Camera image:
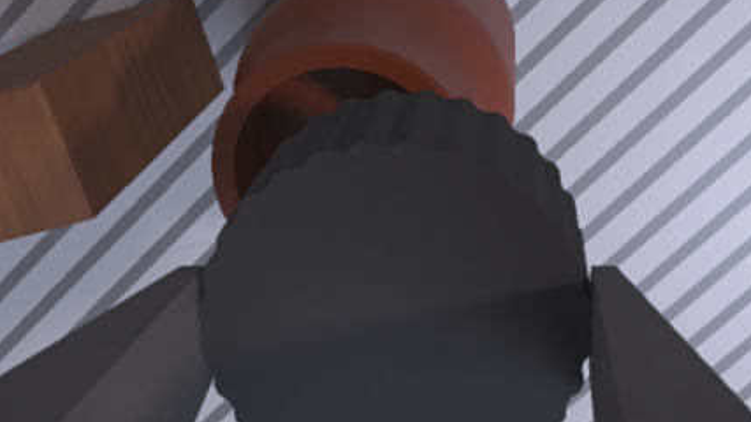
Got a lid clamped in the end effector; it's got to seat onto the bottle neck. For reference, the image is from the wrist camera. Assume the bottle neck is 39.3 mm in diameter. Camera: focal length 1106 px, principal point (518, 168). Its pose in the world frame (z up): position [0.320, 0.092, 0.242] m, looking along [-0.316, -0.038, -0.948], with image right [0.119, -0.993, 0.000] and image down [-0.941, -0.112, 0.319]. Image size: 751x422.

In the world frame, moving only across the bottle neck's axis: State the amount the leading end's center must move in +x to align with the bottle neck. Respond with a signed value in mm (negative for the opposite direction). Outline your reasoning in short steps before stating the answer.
Move right ≈ -12.7 mm, along [-0.22, -0.97, 0.00]
Move away from the camera ≈ -1.2 mm, along [-0.97, 0.22, 0.00]
x: -12.7 × -0.22 + -1.2 × -0.97 = 4.0 mm
Answer: 4.0
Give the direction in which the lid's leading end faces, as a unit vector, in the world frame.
[0.00, 0.00, -1.00]
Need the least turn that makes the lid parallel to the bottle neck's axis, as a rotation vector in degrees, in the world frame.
[0, 0, 0]
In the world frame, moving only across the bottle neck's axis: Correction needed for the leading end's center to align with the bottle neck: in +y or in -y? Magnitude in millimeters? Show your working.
Move right ≈ -12.7 mm, along [-0.22, -0.97, 0.00]
Move away from the camera ≈ -1.2 mm, along [-0.97, 0.22, 0.00]
y: -12.7 × -0.97 + -1.2 × 0.22 = 12.1 mm
Answer: 12.1 mm +y
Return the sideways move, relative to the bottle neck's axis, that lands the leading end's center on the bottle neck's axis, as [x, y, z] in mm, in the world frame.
[4.0, 12.1, 0.0]
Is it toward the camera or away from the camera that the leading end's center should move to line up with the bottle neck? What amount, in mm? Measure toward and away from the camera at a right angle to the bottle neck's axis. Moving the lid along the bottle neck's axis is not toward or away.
1.2 mm toward
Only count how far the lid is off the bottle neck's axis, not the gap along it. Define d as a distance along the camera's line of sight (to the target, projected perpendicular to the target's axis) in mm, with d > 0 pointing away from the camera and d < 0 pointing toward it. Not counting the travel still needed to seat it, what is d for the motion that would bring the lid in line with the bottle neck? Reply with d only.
-1.2
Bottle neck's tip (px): (343, 174)
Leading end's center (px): (413, 253)
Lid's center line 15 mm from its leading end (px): (402, 302)
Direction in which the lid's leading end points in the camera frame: [0.00, -0.32, 0.95]
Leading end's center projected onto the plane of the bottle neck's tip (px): (424, 209)
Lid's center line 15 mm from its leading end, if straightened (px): (402, 302)
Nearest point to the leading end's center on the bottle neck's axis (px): (324, 215)
